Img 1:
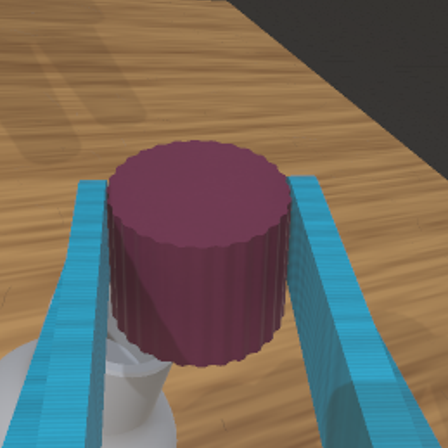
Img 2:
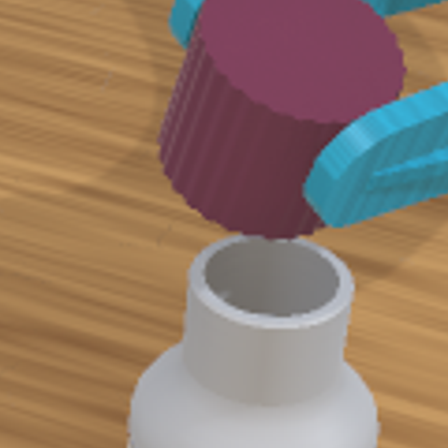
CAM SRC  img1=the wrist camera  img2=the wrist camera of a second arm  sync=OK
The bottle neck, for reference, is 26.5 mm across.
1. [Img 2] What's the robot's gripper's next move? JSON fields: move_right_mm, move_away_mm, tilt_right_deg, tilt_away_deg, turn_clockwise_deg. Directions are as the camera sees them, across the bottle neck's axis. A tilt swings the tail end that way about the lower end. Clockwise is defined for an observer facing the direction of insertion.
{"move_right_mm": 4.9, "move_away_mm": -12.0, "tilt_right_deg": -12, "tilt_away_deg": 13, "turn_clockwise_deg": 0}
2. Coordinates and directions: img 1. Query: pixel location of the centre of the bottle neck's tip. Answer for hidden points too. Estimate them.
(115, 320)
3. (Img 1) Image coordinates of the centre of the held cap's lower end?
(197, 300)
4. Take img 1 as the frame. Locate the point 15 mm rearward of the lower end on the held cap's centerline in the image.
(197, 235)
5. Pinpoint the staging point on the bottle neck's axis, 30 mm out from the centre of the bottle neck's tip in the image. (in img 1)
(162, 196)
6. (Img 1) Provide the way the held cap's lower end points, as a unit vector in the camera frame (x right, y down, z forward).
[0.02, 0.91, 0.41]
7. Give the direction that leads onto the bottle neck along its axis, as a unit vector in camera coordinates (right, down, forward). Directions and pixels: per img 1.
[-0.29, 0.88, 0.38]
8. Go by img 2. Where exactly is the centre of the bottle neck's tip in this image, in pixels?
(271, 276)
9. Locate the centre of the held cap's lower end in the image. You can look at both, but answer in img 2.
(254, 163)
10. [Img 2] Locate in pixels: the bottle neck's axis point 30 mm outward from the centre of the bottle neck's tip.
(293, 105)
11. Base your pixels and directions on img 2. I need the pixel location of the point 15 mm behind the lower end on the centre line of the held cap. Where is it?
(282, 93)
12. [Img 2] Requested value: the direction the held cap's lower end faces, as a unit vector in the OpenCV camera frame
[-0.22, 0.49, 0.84]
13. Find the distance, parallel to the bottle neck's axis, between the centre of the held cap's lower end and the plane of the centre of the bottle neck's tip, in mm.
12.8 mm
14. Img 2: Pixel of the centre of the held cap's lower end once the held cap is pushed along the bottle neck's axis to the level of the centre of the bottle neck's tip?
(246, 232)
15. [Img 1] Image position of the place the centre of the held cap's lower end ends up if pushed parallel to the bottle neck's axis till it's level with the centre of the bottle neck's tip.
(176, 351)
